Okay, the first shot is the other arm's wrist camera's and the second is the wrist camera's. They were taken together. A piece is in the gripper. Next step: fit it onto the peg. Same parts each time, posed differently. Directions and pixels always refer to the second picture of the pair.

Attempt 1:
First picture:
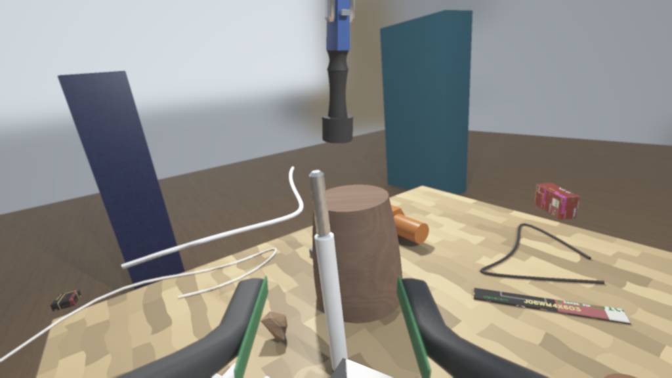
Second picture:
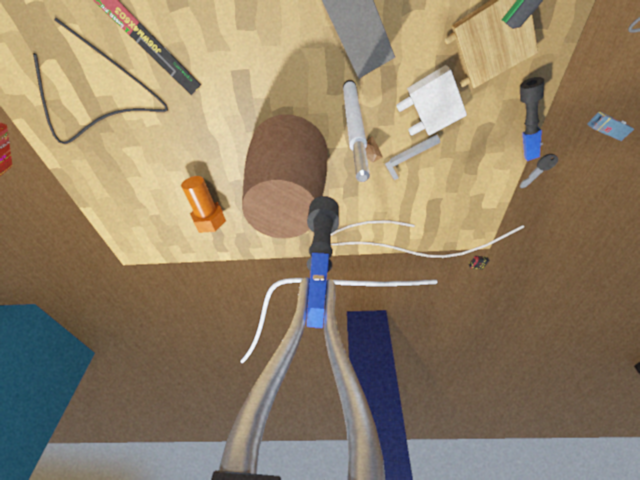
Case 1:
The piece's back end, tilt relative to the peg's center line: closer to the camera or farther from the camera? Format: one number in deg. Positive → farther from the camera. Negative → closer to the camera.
-7.3

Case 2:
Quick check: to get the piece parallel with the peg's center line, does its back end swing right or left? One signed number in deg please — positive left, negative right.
-1.9
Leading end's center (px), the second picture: (324,208)
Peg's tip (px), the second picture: (363,178)
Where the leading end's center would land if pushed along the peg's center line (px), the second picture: (324,196)
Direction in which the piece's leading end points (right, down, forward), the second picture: [0.06, -0.61, 0.79]
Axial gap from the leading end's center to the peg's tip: 12.2 mm

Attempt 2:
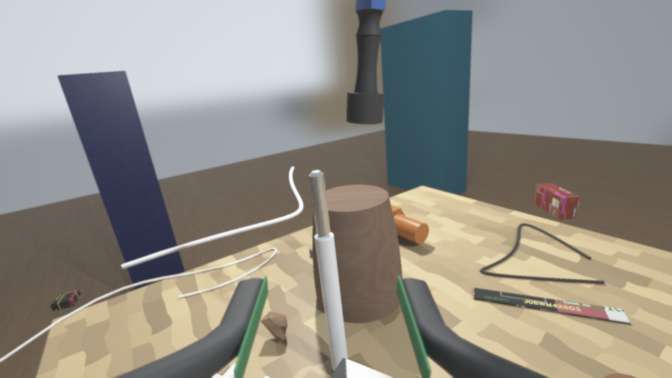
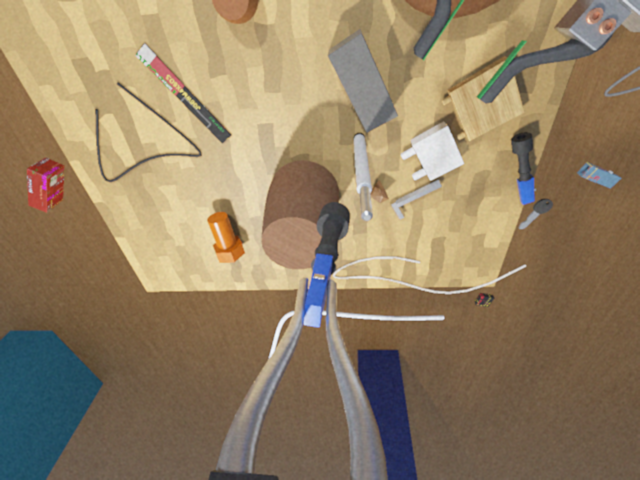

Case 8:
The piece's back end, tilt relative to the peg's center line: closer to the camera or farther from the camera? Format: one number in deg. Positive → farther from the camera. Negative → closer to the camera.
-4.8

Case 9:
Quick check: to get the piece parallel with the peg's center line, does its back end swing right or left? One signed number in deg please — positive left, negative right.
-5.1
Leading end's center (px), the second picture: (335,215)
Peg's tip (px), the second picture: (367,217)
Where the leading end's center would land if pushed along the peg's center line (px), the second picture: (336,194)
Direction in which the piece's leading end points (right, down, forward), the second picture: [0.15, -0.56, 0.82]
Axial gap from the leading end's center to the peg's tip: 24.7 mm

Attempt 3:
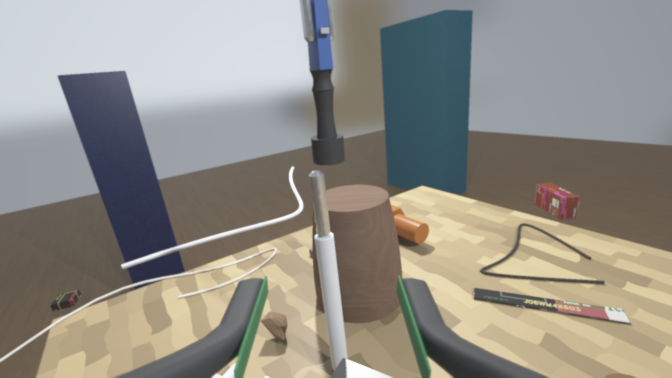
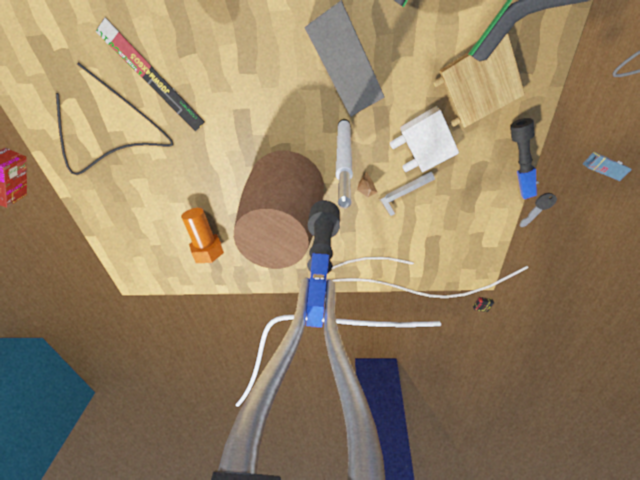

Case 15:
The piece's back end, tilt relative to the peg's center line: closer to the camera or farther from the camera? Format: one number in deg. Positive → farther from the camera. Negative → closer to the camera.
-2.1

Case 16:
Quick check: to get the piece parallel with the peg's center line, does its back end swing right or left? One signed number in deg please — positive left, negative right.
-0.4
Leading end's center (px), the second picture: (325,213)
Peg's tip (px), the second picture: (344,204)
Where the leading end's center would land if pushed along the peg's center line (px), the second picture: (325,210)
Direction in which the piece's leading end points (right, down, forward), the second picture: [0.06, -0.57, 0.82]
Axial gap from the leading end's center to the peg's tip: 2.7 mm

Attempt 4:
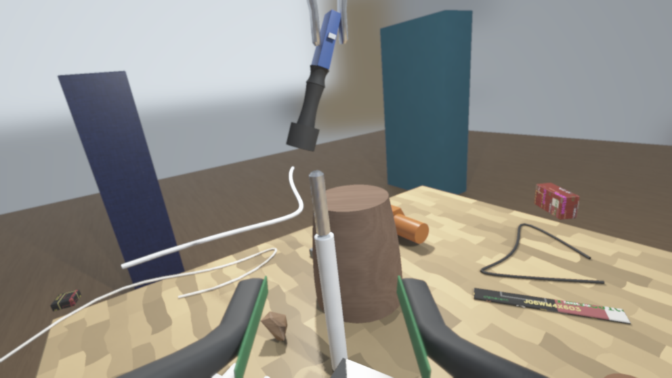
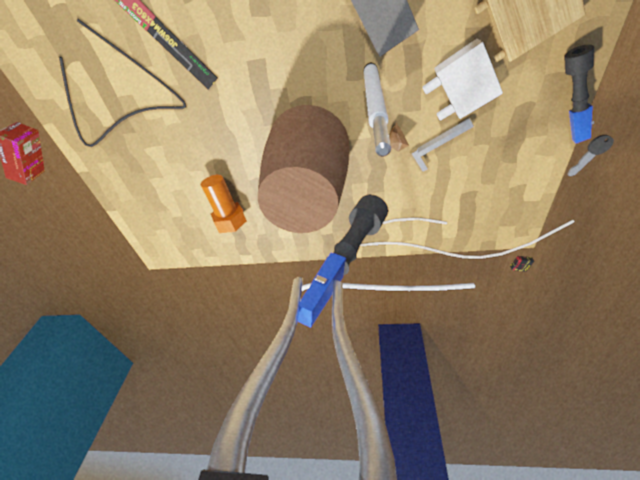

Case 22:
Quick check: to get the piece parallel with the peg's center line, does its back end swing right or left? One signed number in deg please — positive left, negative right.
-22.6
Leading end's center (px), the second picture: (373,207)
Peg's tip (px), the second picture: (383,151)
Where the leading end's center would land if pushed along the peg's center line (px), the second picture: (372,199)
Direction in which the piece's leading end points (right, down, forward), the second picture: [0.45, -0.61, 0.65]
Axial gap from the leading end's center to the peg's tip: 8.4 mm
